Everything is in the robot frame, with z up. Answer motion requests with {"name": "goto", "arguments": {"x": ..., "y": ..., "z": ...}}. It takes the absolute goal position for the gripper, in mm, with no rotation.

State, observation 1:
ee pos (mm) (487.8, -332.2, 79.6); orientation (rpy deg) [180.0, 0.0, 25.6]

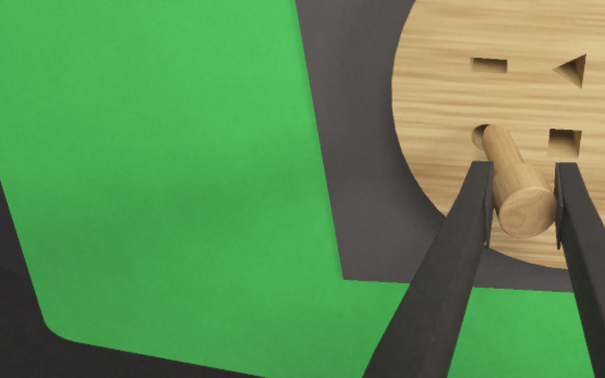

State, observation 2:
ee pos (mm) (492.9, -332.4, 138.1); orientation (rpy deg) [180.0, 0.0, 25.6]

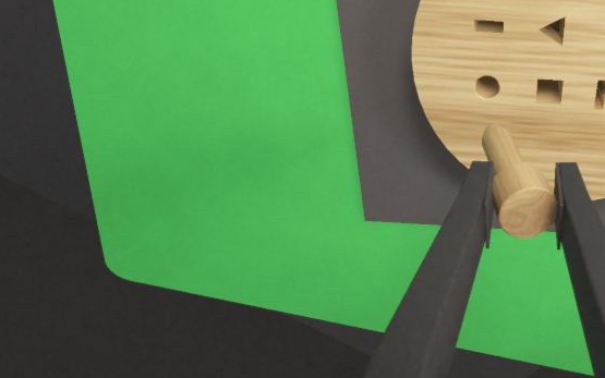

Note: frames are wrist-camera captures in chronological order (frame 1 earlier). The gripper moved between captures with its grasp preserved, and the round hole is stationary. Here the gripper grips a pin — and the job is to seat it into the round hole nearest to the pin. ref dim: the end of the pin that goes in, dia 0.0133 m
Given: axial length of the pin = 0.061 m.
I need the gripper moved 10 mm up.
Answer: {"name": "goto", "arguments": {"x": 492.9, "y": -332.4, "z": 148.1}}
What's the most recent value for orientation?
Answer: [180.0, 0.0, 25.6]
